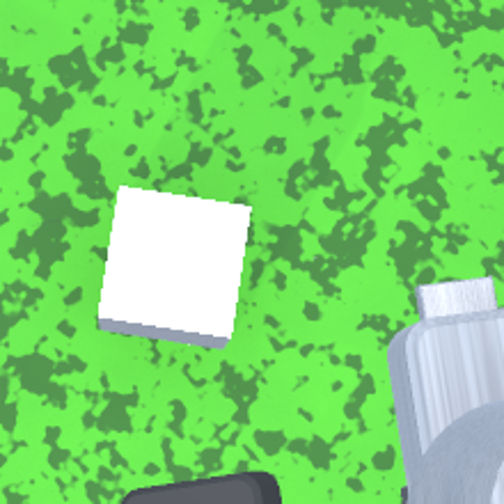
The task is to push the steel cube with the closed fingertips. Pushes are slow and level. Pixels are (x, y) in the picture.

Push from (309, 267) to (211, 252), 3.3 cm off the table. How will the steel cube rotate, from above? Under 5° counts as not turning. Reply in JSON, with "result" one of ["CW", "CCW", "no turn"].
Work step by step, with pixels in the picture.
In the picture, it goes mostly left.
The center of mass is at (173, 270).
The push's line passes above the center of mass.
Pushing left, above the center of mass, turns it counterclockwise.
Answer: {"result": "CCW"}
